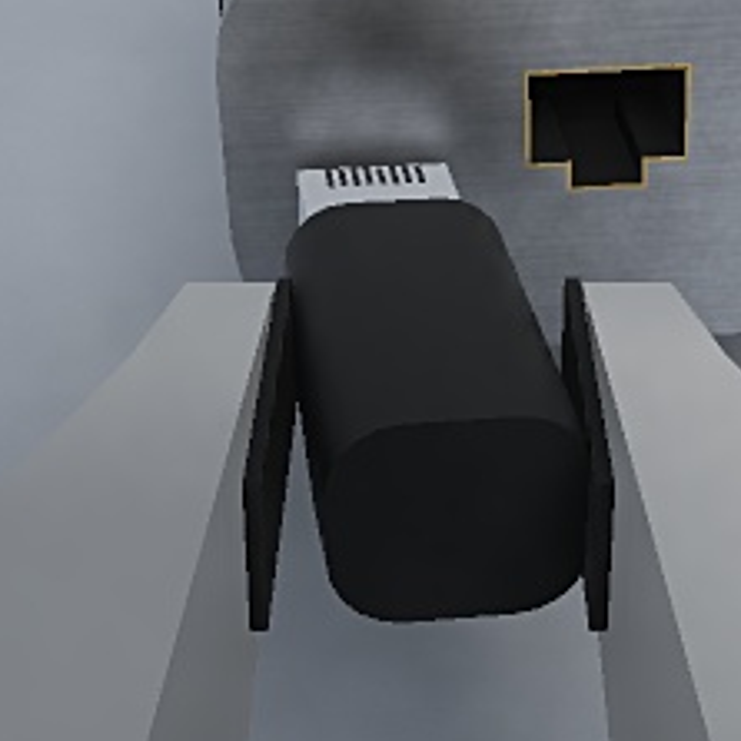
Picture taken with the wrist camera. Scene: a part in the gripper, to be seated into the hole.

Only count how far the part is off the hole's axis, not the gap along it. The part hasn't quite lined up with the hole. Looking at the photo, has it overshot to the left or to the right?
It has overshot to the left.

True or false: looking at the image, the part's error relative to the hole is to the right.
False

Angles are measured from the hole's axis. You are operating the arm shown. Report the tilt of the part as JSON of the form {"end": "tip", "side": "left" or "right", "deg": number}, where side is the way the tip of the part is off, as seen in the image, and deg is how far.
{"end": "tip", "side": "left", "deg": 4}

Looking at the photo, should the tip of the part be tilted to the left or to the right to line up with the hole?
To the right.

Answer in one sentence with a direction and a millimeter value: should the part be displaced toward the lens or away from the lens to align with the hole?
It should be displaced 2 mm toward the lens.

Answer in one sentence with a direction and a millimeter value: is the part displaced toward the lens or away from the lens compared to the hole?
It is displaced 2 mm away from the lens.

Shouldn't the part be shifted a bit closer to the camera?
Yes
